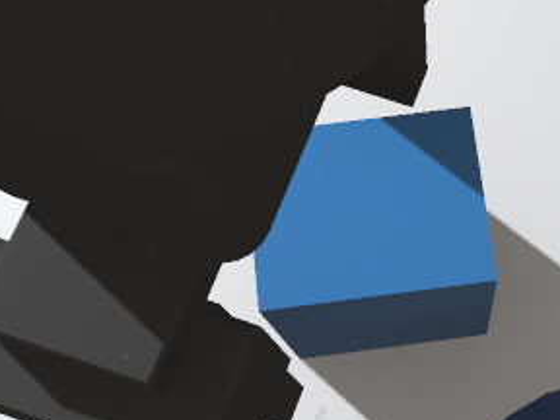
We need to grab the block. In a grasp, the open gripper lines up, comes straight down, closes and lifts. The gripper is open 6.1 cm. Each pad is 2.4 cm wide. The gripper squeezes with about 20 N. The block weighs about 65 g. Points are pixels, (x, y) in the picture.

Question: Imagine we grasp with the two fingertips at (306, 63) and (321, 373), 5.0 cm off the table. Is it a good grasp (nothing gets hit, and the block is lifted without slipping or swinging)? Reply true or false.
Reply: false
